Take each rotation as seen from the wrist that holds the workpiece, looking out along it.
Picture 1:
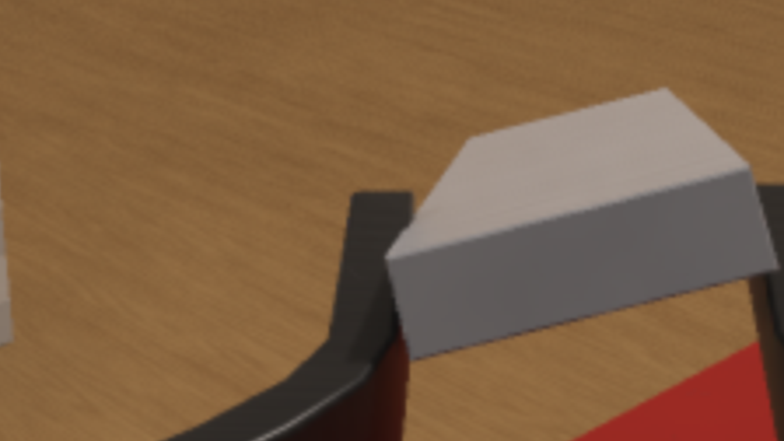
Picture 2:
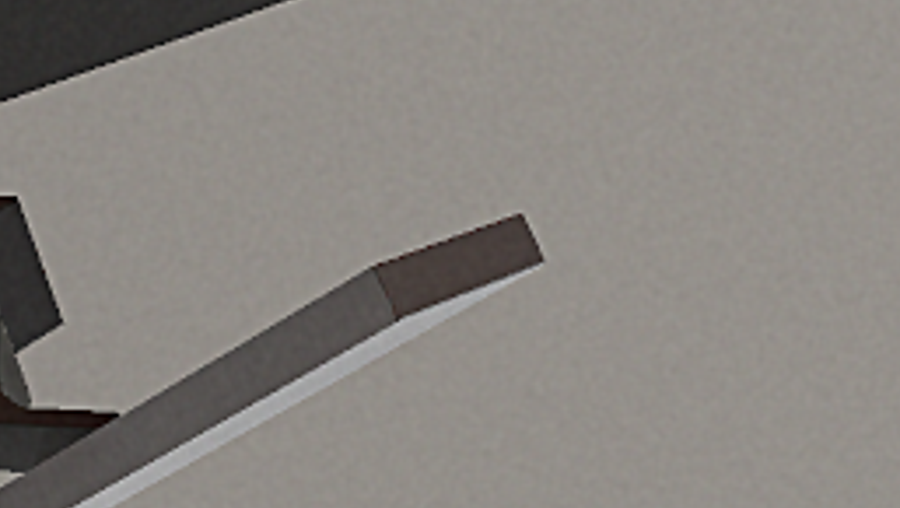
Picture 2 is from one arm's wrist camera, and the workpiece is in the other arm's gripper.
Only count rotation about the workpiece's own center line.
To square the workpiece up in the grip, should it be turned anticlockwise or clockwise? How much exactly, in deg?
Clockwise, 13°
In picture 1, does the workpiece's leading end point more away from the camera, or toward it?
Away
